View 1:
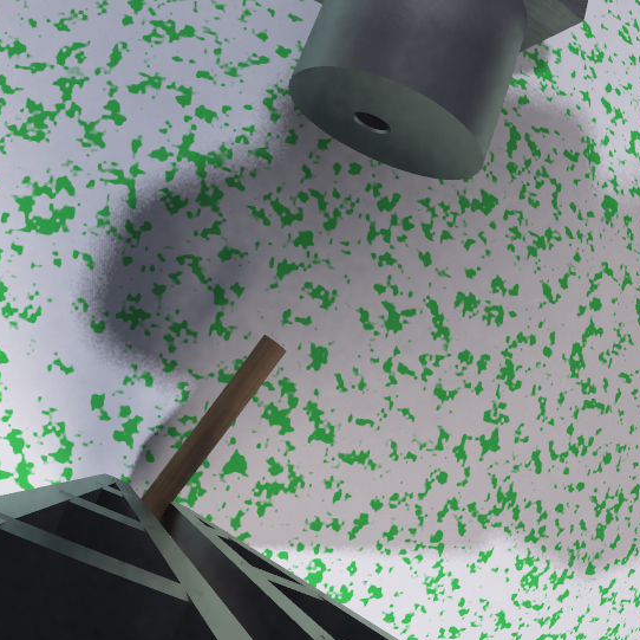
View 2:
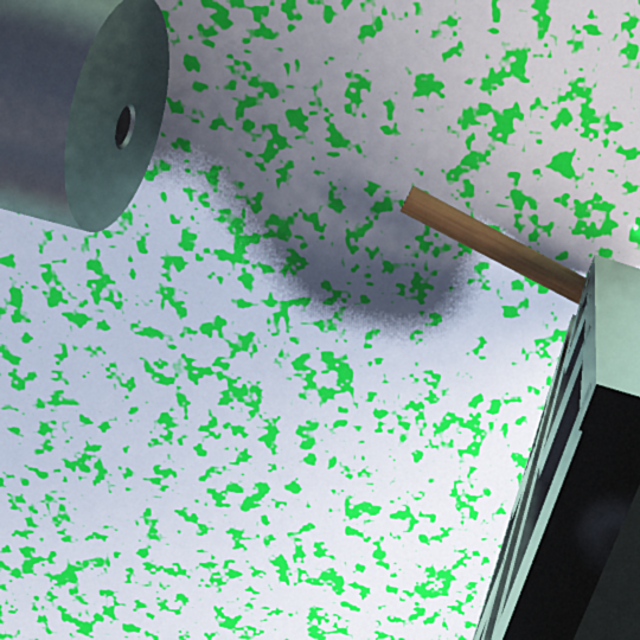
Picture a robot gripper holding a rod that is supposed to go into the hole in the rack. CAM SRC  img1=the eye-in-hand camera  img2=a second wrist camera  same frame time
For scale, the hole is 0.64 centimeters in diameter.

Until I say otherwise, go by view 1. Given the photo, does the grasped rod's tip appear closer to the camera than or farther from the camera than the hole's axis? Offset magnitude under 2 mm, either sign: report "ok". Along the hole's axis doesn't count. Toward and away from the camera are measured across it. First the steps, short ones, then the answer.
View 1: tip at [275, 343], hole at [371, 123]
View 2: tip at [406, 198], hole at [125, 126]
Let g be the gap along the axis, d the offset away from view 1's camera, and s the offset to the right in view 1
s ≈ -0.5 mm
In view 1 it looks 42.1 mm out along the axis: 0.92 g + 0.39 d = 42.1
In view 2 it looks -1.6 mm across the axis (down is positive): -0.55 d - 0.84 s = -1.6
Solving: g = 44.2 mm, d = 3.7 mm
Final answer: Farther
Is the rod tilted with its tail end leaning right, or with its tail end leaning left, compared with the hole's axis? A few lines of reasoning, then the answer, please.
Tip at [275, 343]
30 mm back along its center line: [175, 476]
If it were straight, that would be at [205, 492]
The difference has a component of 34.1 px left
At about 5.45 px/mm, that's 34.1 / 5.45 = 6.3 mm
Its tail end leans asin(6.3 / 30) = 12° that way, so its tip points right
Final answer: Left
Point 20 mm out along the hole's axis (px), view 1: [332, 218]
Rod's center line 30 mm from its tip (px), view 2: [558, 278]
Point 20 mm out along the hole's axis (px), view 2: [255, 164]
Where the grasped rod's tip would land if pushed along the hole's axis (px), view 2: [135, 119]
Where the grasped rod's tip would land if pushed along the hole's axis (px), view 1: [366, 128]
